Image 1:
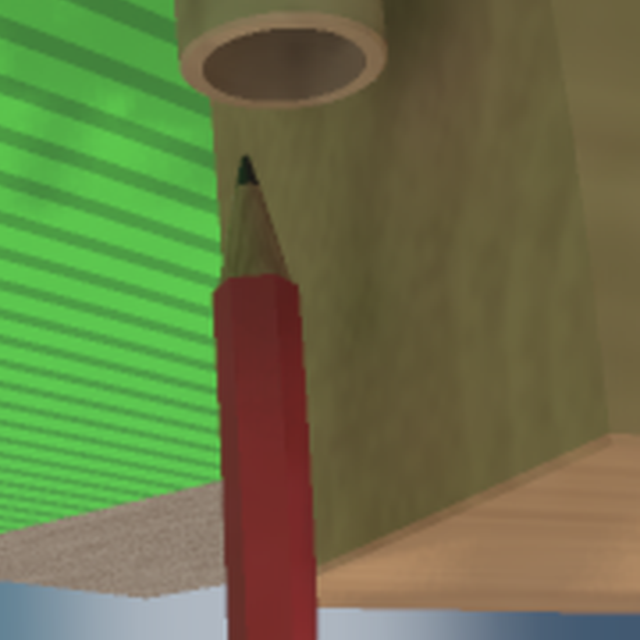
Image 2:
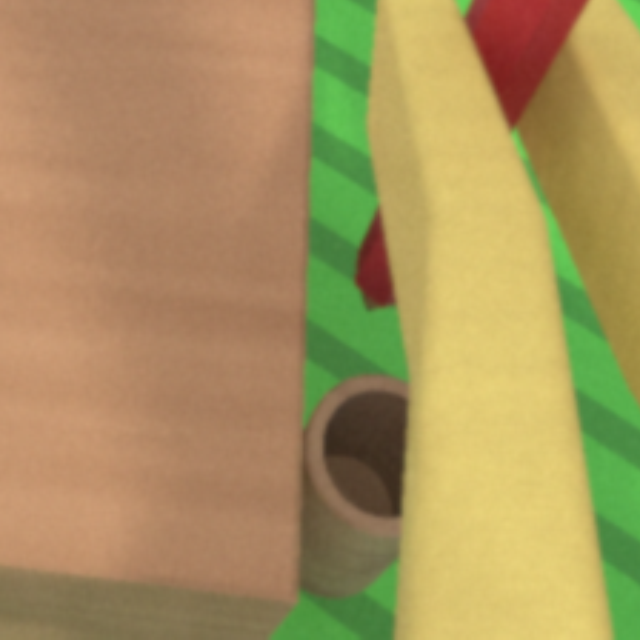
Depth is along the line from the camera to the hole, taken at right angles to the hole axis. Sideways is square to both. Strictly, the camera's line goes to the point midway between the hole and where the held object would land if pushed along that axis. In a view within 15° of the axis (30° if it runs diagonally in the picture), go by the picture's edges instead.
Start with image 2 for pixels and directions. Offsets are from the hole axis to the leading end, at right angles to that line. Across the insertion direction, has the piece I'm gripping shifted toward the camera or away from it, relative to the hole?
It has shifted away from the camera.

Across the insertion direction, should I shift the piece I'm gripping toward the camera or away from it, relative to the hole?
I should shift it toward the camera.

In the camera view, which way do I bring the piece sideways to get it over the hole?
To the right
